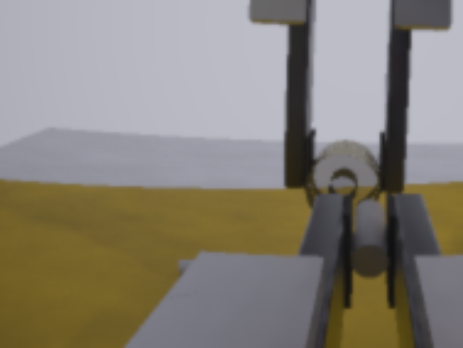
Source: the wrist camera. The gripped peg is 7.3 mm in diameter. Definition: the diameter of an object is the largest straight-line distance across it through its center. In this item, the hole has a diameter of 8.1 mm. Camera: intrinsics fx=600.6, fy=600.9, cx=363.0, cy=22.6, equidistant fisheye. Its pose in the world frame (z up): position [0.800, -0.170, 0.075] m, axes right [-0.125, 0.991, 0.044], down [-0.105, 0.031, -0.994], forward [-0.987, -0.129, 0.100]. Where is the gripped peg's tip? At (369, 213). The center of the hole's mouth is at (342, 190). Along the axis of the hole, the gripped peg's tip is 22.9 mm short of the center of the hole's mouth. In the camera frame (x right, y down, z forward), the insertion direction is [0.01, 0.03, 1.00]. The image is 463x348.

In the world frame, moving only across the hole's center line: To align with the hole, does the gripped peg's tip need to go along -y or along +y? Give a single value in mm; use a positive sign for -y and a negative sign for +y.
7.6
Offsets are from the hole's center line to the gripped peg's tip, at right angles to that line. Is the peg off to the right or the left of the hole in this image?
The right
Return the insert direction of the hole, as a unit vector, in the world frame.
[-0.99, -0.12, 0.08]
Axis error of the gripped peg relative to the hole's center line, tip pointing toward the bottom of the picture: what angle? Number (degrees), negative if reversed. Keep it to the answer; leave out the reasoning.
0
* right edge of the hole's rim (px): (356, 190)
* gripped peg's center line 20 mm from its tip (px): (369, 239)
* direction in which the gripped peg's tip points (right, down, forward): [0.01, 0.03, 1.00]
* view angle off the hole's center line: 15°
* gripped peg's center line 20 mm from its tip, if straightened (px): (369, 239)
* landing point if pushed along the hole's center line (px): (369, 190)
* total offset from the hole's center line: 7.7 mm
